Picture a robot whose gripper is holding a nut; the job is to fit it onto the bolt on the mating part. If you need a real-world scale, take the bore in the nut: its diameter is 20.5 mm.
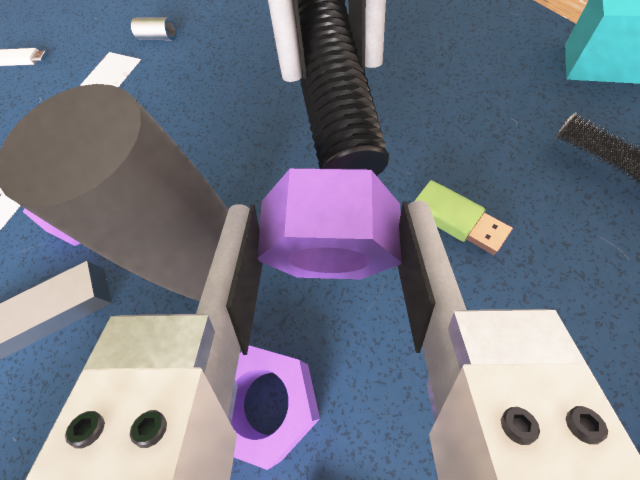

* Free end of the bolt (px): [355, 169]
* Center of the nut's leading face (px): [330, 201]
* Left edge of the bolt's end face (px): [323, 177]
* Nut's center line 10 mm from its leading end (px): [329, 235]
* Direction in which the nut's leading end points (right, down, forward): [0.04, -0.93, 0.37]
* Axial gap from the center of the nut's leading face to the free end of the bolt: 8 mm
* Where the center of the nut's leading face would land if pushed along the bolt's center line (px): [324, 175]
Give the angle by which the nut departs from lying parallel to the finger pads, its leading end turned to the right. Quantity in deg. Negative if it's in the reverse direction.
3
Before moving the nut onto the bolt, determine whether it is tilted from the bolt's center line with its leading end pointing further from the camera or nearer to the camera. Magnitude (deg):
4° further
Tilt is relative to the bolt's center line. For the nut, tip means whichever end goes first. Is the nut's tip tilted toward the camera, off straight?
No.
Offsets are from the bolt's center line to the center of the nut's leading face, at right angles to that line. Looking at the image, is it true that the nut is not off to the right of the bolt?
Yes
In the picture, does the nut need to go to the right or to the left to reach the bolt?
It needs to go to the right.
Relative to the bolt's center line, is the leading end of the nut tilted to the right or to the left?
Right
